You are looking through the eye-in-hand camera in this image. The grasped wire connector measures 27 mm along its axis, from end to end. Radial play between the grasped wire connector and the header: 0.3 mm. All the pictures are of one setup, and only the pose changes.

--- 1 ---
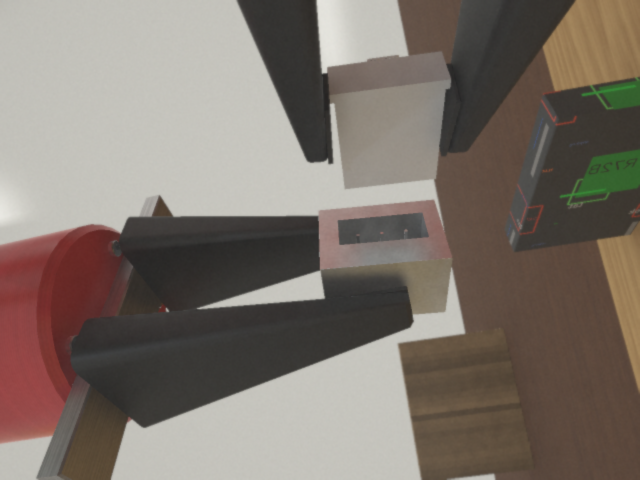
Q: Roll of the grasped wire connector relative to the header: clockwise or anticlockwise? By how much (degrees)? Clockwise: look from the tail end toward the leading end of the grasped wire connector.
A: 0 degrees
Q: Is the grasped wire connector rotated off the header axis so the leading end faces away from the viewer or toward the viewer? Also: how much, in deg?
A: away, 10 degrees
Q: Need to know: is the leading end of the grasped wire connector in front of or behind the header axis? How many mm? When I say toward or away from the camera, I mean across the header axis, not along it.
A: behind, 6 mm

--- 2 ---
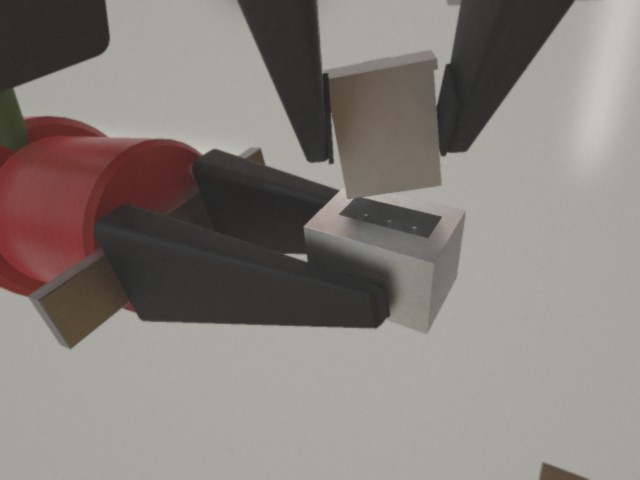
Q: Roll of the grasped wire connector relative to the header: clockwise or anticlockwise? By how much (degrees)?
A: anticlockwise, 27 degrees
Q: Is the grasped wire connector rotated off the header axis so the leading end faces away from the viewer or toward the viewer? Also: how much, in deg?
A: toward, 4 degrees
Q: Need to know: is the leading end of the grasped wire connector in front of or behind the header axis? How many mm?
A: behind, 6 mm

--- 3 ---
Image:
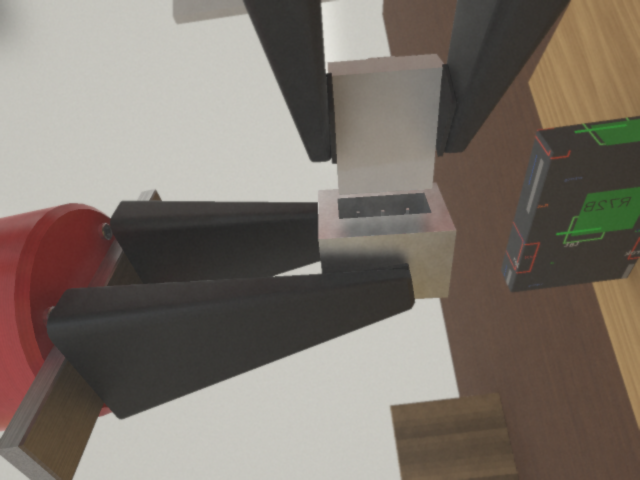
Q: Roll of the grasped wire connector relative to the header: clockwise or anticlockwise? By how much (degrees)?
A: 0 degrees
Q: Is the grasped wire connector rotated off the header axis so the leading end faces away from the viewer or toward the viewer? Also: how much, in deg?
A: 0 degrees
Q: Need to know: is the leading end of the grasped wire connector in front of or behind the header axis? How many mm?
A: 0 mm

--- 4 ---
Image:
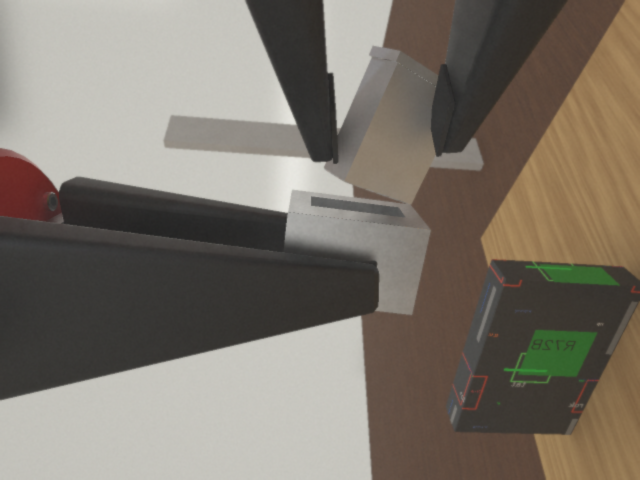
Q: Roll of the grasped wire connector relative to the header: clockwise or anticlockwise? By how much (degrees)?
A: anticlockwise, 31 degrees
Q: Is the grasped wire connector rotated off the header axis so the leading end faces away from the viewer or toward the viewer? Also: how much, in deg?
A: toward, 6 degrees
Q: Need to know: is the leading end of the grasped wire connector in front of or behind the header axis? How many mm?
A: in front, 2 mm
